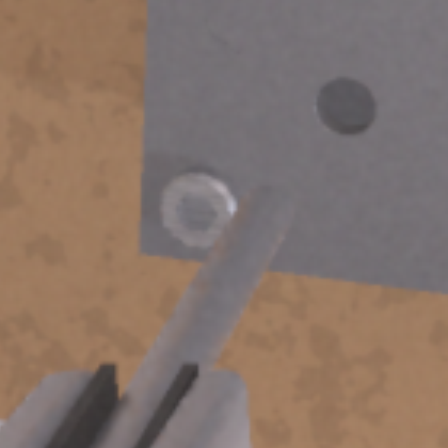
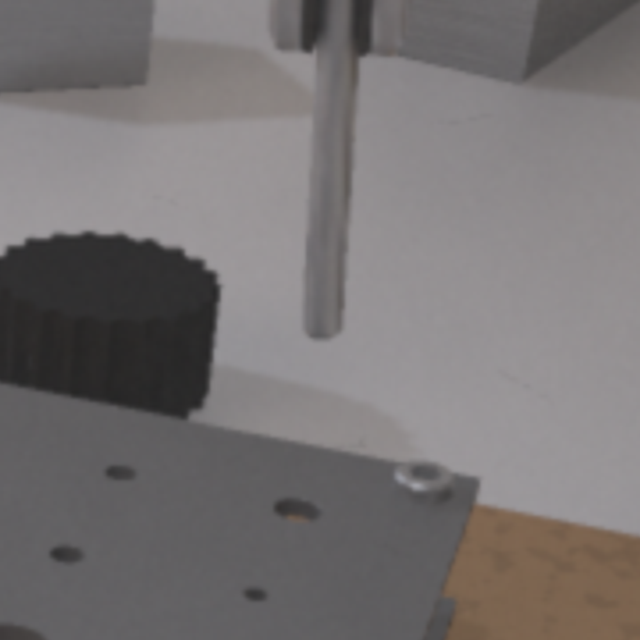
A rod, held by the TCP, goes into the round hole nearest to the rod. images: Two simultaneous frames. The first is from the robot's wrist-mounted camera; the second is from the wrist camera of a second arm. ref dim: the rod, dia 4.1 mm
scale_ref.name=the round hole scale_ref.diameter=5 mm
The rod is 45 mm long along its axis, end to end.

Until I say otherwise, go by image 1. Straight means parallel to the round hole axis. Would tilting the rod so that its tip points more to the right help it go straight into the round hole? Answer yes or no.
yes
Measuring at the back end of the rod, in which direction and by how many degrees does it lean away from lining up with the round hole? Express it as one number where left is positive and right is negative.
-5°
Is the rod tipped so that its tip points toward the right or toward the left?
Its tip points toward the left.
